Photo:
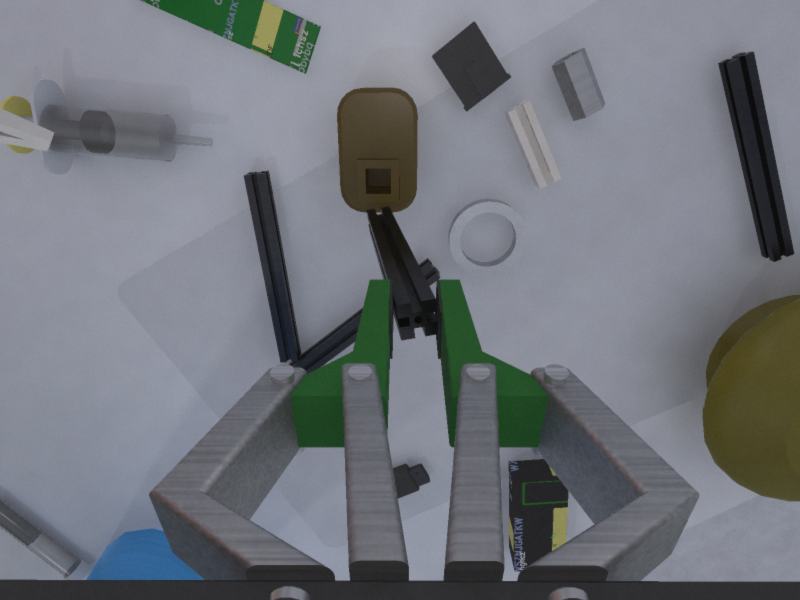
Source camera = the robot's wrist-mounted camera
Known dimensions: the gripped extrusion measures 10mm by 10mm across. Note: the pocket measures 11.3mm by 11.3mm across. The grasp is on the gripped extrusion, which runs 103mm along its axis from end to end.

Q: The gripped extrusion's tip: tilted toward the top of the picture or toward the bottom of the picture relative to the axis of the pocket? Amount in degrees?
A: 0°
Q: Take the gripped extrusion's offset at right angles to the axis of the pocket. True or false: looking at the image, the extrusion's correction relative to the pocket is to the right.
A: False
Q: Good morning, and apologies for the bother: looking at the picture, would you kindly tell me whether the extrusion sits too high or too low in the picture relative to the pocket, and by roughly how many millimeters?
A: Too low, by 14.3 mm
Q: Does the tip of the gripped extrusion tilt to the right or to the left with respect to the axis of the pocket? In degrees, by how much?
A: left, 8°
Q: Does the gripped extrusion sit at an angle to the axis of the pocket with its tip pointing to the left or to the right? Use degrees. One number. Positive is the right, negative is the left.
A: -8
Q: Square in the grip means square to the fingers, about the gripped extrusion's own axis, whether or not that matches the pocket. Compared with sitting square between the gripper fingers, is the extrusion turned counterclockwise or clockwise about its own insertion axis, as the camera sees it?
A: Counterclockwise
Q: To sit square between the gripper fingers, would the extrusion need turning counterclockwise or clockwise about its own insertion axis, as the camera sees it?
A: Clockwise
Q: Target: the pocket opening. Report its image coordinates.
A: (378, 181)
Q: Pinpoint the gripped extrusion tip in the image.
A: (379, 219)
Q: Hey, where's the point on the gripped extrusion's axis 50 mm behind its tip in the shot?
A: (393, 254)
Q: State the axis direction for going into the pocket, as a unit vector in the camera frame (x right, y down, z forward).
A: [0.00, -0.39, 0.92]
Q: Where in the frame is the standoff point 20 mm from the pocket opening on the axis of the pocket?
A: (376, 189)
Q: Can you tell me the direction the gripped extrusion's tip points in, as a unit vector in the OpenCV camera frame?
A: [-0.13, -0.39, 0.91]
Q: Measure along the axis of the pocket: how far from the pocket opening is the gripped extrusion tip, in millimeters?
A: Hard to tell from nearly end-on: probably 0 to 16 mm. A look from the side would settle it.
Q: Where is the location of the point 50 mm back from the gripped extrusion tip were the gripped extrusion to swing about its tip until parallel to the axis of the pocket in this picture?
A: (373, 254)
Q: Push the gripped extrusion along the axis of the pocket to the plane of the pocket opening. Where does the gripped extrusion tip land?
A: (380, 213)
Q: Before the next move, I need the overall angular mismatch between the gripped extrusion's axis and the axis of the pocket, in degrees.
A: 8°
